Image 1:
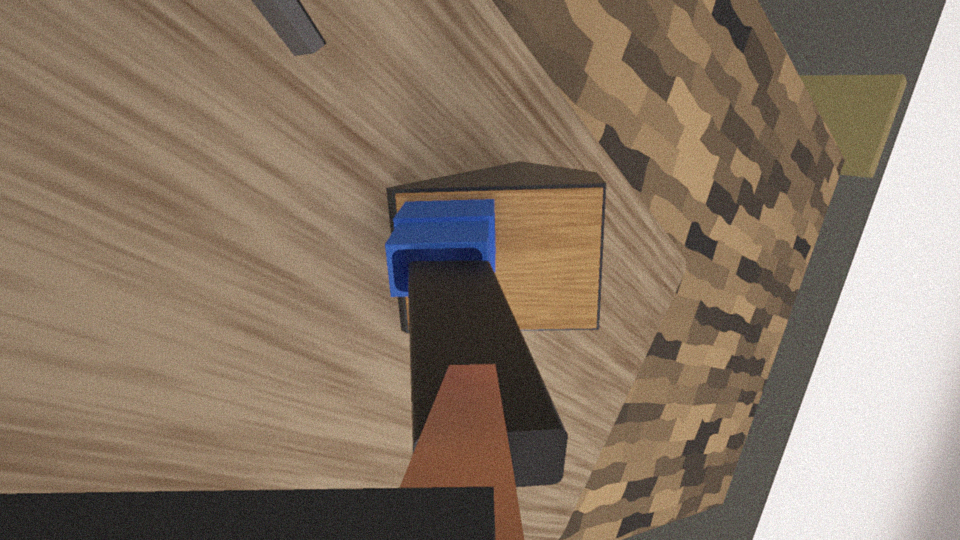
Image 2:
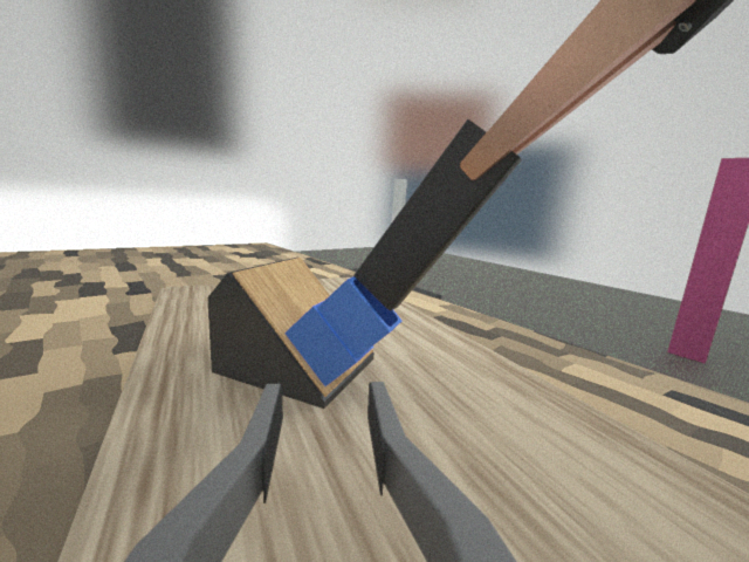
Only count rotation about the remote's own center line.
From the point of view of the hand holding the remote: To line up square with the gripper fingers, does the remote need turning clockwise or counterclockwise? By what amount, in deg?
Counterclockwise, 4.5 deg
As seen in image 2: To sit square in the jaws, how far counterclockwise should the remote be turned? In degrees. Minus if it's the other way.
4.5
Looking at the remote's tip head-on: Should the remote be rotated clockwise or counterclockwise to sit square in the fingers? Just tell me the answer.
Clockwise
